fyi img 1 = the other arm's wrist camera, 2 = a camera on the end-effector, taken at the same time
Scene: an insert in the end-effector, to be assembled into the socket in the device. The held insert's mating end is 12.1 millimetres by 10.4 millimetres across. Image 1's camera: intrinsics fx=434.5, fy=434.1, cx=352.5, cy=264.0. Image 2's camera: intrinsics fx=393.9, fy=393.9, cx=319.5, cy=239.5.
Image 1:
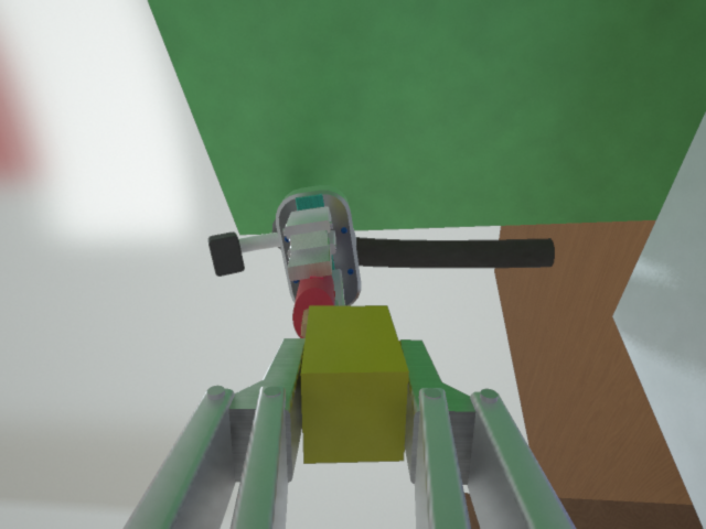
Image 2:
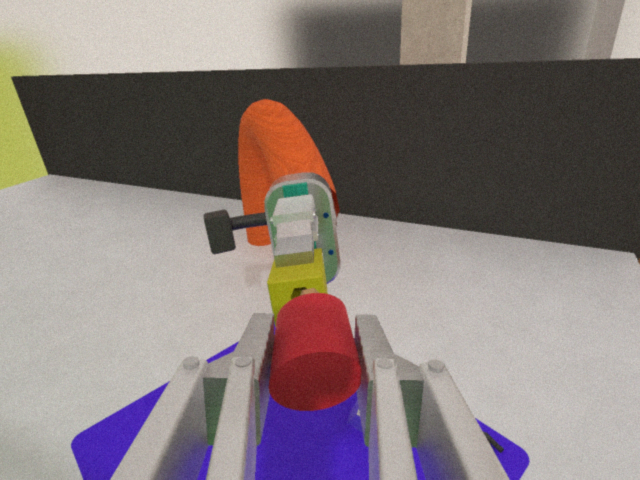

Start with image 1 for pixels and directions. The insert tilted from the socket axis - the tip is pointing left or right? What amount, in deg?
left, 0.1°

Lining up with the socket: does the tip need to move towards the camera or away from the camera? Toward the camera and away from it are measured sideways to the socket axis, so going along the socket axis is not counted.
towards

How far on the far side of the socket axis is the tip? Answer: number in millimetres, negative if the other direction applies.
7.9

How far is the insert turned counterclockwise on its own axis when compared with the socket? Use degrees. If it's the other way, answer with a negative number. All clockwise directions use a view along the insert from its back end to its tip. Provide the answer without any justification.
4.4

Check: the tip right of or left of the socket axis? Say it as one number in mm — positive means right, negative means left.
-11.1

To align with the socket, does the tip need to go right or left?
right

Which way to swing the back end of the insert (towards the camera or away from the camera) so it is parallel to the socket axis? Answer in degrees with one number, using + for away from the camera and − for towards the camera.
-2.6

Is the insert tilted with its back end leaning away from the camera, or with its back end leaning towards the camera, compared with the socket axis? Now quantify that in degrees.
away, 2.6°
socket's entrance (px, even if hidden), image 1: [336, 345]
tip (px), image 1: [312, 331]
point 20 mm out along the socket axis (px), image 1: [336, 324]
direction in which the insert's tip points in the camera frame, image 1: [0.05, 0.25, -0.97]
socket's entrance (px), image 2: [301, 296]
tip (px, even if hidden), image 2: [310, 298]
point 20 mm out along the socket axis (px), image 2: [299, 312]
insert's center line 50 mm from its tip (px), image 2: [314, 355]
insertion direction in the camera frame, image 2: [-0.01, -0.28, 0.96]
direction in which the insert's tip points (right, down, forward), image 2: [-0.05, -0.28, 0.96]
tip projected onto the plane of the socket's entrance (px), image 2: [311, 276]
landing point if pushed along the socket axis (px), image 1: [309, 362]
